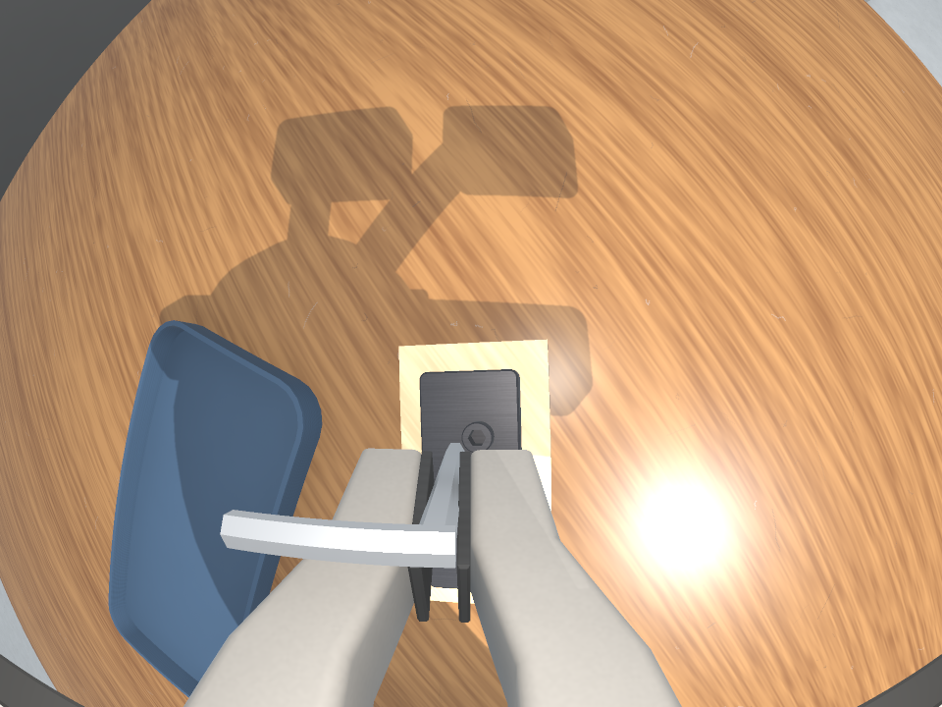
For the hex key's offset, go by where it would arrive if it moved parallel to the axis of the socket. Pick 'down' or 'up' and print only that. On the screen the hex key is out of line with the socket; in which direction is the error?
down
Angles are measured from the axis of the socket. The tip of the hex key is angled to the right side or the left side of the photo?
It is angled to the left side.
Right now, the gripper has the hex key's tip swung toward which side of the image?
Left
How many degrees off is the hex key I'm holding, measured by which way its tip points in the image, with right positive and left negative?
-10°
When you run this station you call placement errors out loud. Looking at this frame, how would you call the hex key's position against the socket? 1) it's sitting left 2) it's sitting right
1
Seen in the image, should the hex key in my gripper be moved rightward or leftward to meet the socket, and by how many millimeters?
Rightward, 2.0 mm
